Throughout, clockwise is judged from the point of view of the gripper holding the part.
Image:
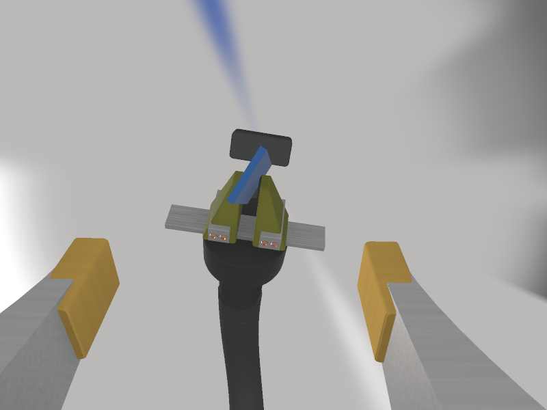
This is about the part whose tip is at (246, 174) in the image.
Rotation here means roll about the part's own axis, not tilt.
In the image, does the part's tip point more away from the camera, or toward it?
toward
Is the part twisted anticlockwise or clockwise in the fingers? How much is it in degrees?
24° anticlockwise
